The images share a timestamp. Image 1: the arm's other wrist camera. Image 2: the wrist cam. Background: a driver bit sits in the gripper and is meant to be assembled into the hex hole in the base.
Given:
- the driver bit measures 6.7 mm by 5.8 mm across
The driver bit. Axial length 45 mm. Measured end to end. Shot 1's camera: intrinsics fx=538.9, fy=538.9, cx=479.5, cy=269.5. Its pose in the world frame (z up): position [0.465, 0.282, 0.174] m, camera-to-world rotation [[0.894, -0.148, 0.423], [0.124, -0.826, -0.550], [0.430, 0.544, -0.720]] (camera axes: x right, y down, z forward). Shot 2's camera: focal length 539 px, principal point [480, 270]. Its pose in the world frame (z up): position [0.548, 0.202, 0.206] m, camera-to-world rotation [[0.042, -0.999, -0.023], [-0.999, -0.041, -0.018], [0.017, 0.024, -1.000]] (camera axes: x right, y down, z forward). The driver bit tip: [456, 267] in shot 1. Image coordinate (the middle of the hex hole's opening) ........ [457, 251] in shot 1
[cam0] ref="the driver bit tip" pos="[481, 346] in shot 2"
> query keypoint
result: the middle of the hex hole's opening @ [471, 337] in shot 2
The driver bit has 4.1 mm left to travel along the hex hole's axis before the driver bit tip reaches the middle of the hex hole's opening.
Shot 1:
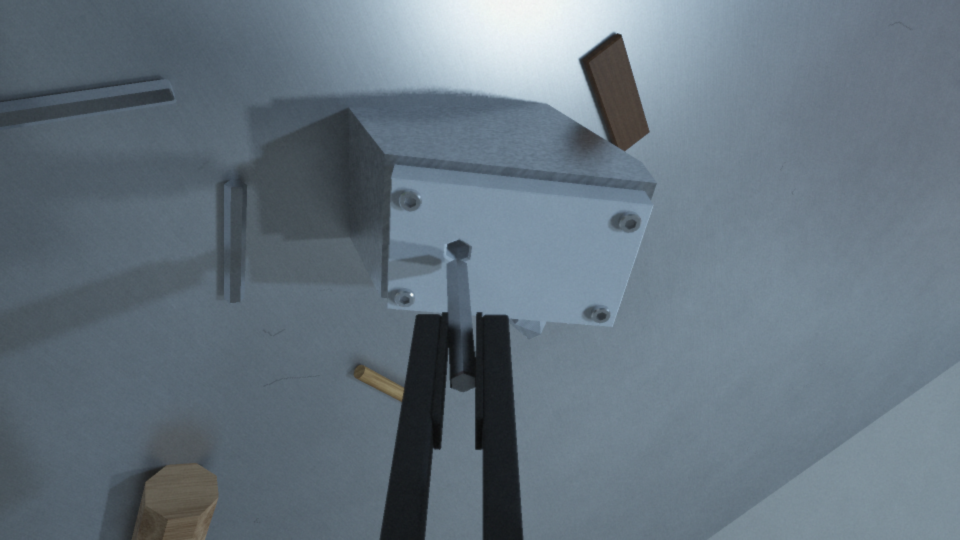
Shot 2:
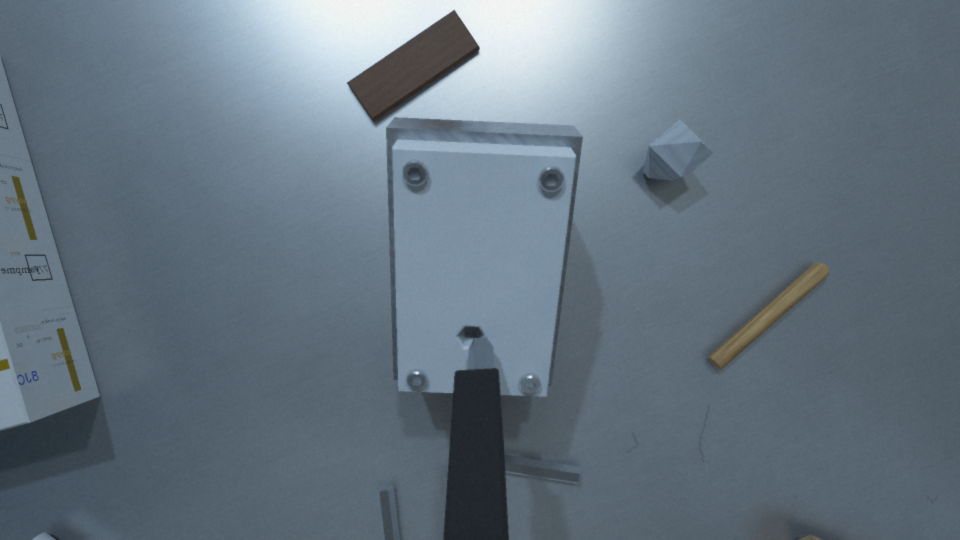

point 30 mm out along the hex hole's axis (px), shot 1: [456, 317]
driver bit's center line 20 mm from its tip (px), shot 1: [459, 311]
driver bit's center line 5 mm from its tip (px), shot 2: [481, 356]
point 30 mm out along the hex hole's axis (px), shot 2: [469, 409]
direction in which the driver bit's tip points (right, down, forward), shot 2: [0.00, -0.39, 0.92]
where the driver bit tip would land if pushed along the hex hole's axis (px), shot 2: [481, 338]
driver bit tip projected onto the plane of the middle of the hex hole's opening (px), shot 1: [456, 259]
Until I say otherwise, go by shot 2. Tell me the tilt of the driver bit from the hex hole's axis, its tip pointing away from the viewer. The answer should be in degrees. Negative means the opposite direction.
2.5
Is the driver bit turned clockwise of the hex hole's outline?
No.
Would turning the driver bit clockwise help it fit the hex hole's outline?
Yes.
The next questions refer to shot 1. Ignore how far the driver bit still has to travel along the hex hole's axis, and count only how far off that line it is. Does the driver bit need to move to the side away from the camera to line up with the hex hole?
No
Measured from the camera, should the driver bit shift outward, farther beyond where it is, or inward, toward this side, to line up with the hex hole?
Inward
